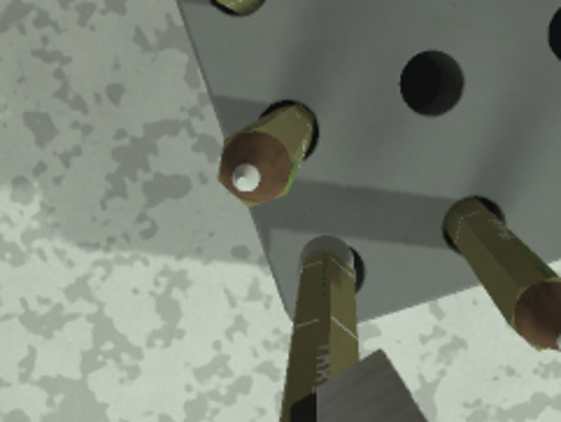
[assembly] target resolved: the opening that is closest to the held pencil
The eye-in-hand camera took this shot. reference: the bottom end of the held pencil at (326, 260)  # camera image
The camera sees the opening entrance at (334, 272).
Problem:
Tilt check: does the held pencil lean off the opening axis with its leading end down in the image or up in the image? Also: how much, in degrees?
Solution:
3 degrees up
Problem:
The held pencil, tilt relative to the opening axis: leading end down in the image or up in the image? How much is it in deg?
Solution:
3 degrees up
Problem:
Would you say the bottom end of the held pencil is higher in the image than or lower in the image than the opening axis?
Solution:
Higher
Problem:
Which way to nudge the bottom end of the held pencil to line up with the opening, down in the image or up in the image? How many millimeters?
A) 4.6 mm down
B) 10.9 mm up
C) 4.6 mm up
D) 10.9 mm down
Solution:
A
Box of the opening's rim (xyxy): [304, 242, 364, 301]
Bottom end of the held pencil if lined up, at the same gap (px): (333, 287)
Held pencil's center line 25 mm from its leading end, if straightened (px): (323, 294)
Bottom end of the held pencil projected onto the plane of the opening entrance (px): (327, 247)
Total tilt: 3 degrees
